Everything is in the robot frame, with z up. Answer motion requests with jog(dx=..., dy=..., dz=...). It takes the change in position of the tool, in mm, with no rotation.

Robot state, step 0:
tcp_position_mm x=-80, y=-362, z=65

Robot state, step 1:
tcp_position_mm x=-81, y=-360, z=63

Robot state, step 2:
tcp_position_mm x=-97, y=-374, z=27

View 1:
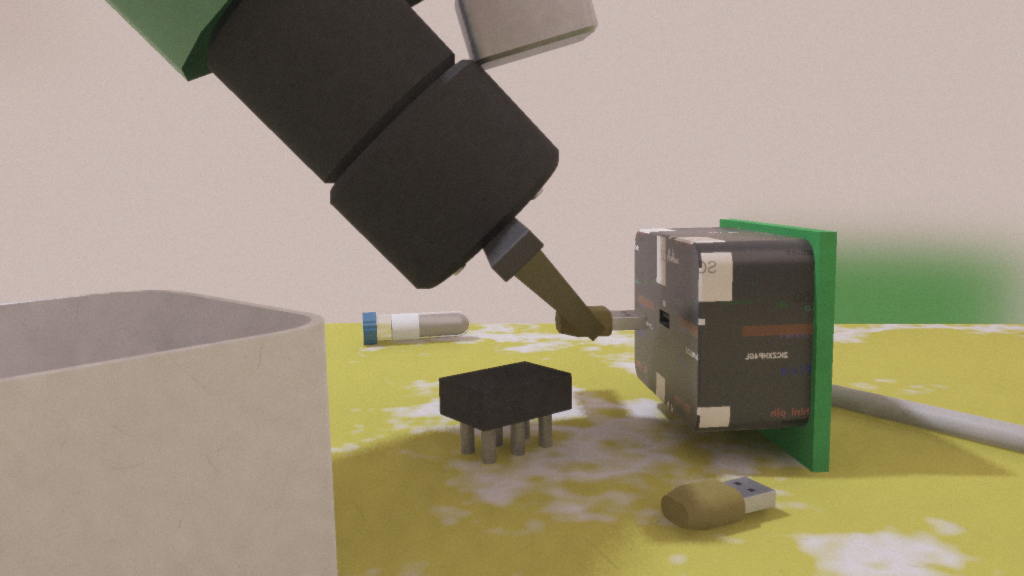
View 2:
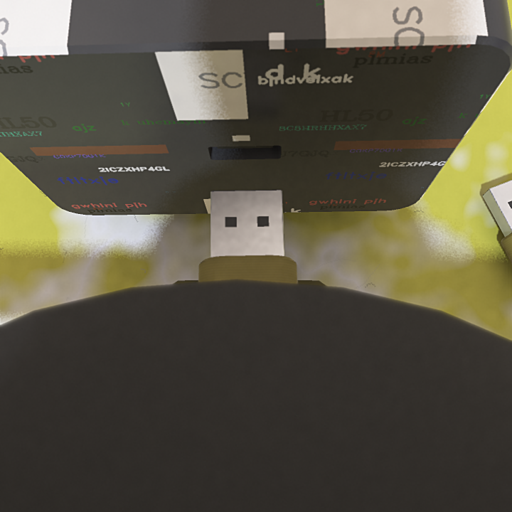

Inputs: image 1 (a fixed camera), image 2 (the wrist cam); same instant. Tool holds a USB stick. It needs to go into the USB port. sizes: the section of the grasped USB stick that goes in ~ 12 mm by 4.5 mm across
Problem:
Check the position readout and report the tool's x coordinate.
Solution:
-97
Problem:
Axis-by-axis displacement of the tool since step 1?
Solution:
x=-16, y=-14, z=-36
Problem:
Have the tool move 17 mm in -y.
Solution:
jog(dx=0, dy=-17, dz=0)
